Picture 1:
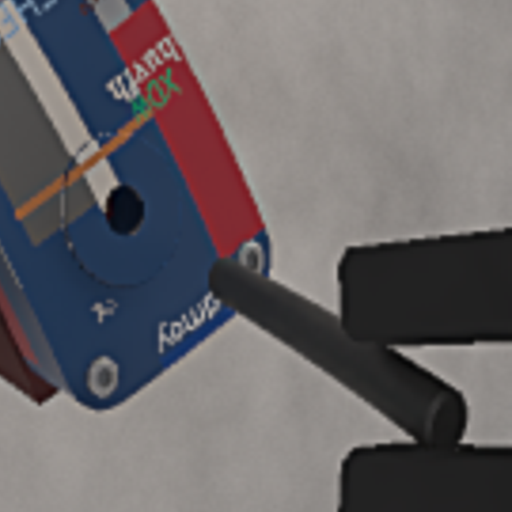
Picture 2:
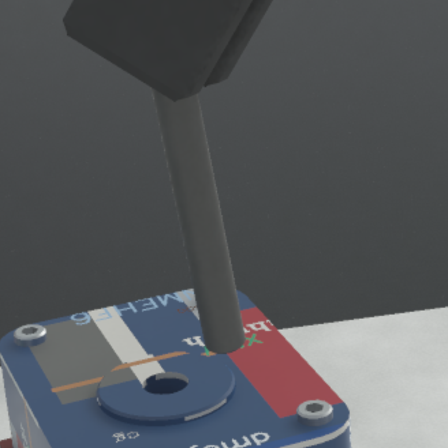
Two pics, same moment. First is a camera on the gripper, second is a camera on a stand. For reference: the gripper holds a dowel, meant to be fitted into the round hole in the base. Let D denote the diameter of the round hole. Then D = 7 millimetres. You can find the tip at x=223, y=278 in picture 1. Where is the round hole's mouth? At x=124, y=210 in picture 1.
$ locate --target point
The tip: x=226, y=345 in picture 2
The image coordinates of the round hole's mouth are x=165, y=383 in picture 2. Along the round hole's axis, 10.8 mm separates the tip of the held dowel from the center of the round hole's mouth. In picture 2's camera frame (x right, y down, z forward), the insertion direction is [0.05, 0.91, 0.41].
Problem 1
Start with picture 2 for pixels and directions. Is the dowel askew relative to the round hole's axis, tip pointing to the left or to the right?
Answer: Right
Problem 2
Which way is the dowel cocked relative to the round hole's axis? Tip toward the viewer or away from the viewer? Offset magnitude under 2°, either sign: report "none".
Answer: Away
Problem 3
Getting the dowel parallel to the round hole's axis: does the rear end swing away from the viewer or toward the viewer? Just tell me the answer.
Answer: Away
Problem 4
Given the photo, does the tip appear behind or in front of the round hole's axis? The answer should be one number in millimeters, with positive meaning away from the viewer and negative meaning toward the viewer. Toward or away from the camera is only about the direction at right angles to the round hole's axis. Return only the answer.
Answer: -10.4
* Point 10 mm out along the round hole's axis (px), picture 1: x=154, y=215
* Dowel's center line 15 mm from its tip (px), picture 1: x=270, y=305
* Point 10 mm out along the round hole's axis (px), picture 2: x=159, y=323
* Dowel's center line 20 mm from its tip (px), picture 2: x=200, y=220
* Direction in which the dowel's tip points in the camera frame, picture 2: [0.15, 0.87, 0.47]
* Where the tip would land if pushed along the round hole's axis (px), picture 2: x=231, y=411
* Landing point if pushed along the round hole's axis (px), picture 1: x=189, y=269
